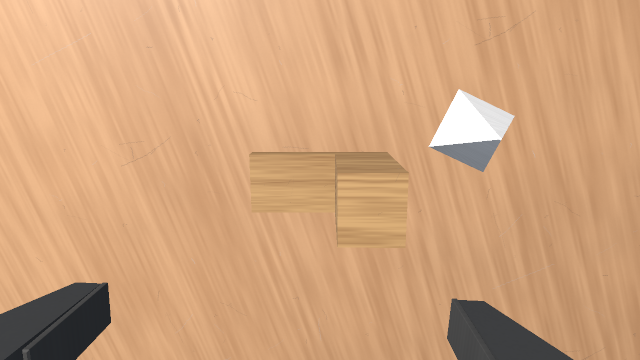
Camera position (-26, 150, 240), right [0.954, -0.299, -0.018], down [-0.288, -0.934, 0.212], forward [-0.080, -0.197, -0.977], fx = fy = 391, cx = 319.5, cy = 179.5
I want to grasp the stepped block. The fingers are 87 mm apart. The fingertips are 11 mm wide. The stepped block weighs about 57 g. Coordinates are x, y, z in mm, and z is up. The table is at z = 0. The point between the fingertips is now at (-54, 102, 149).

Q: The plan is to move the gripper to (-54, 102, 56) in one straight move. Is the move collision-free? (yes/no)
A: no

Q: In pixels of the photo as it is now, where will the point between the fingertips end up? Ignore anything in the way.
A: (301, 207)

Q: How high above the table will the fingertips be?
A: 56 mm

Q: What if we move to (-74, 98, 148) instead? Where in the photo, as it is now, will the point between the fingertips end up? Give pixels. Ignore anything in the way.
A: (214, 343)
